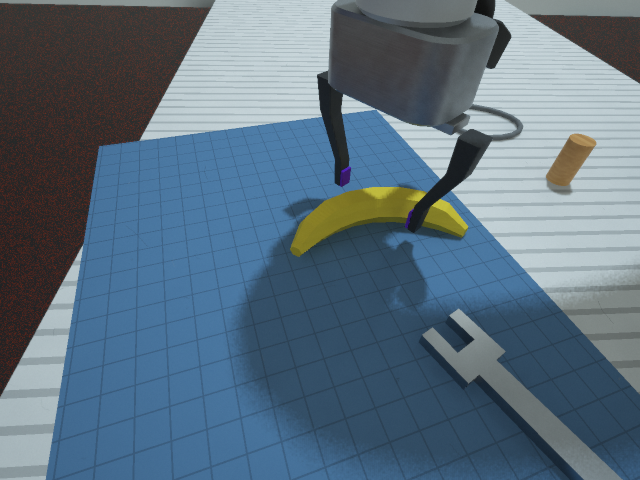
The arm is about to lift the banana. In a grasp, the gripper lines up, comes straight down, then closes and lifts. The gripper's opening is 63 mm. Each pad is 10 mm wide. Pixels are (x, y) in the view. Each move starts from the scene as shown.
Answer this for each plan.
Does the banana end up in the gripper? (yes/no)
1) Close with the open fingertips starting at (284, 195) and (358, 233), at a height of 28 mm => no
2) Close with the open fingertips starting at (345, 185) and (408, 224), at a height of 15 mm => no
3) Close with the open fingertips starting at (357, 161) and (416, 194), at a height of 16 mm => no
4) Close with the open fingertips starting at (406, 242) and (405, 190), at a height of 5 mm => yes
